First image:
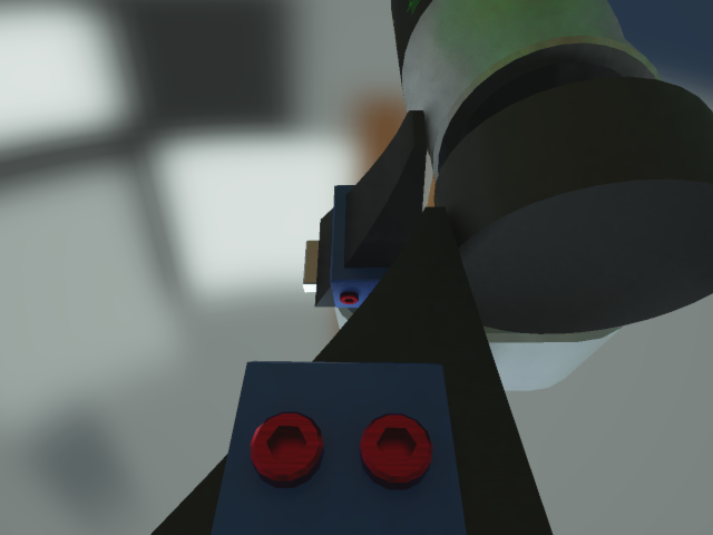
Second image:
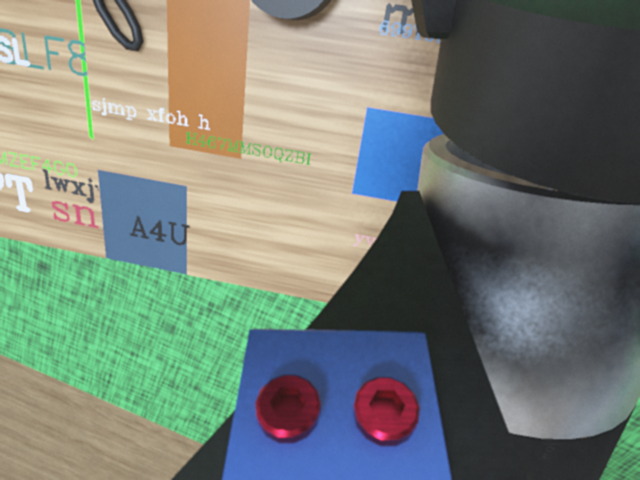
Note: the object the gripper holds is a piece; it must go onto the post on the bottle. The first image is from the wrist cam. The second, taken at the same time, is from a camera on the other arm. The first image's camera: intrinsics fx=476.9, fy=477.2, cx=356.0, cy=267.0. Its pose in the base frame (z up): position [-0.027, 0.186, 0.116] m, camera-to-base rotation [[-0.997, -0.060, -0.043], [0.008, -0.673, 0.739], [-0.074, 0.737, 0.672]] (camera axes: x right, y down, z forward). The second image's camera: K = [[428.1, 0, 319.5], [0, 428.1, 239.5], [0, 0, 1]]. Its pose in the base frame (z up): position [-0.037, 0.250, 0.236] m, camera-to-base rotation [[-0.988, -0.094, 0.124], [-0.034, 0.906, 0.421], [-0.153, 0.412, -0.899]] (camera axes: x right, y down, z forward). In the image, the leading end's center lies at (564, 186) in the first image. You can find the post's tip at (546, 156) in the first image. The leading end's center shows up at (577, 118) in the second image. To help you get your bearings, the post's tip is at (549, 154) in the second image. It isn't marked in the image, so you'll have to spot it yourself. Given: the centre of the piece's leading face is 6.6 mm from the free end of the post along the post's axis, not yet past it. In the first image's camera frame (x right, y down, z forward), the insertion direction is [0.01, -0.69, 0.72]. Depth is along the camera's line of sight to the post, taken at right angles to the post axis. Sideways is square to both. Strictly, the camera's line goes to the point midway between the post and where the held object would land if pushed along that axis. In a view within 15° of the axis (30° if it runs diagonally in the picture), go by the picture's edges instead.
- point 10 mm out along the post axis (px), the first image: (563, 186)
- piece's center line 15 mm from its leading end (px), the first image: (582, 256)
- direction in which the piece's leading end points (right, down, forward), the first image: [0.03, -0.86, 0.51]
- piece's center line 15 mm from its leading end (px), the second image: (620, 15)
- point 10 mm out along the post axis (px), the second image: (566, 93)
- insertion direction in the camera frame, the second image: [-0.03, 0.90, 0.44]
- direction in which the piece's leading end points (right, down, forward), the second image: [0.01, 0.75, 0.66]
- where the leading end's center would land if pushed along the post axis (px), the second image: (566, 158)
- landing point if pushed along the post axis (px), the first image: (553, 166)
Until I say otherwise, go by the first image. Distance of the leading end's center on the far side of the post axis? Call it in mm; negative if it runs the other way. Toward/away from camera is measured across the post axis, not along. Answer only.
2.8
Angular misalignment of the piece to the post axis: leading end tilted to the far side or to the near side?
near side
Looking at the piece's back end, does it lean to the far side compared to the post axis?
yes
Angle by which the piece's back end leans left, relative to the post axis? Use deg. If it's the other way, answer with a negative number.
10
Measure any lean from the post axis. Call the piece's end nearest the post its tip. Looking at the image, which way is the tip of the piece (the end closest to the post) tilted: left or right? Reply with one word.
right
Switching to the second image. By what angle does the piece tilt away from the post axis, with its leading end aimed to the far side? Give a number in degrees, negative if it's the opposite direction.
14
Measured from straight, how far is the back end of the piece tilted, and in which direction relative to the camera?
14°, toward the camera
